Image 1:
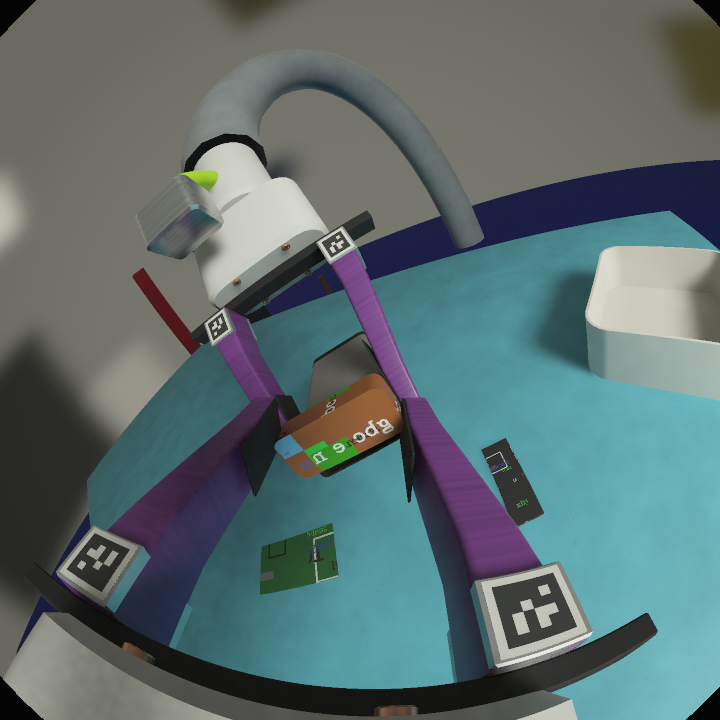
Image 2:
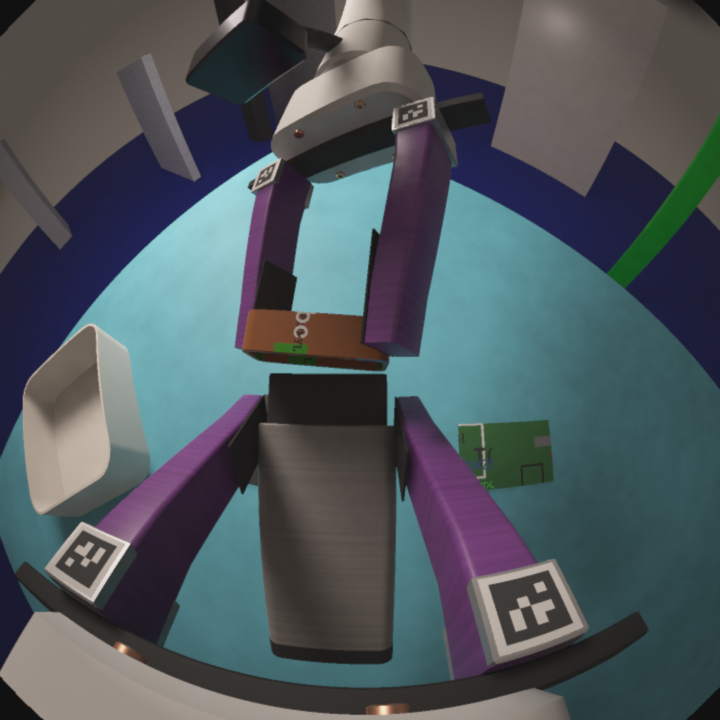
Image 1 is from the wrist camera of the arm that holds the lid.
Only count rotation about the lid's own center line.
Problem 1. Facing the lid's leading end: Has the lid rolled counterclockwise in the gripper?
No
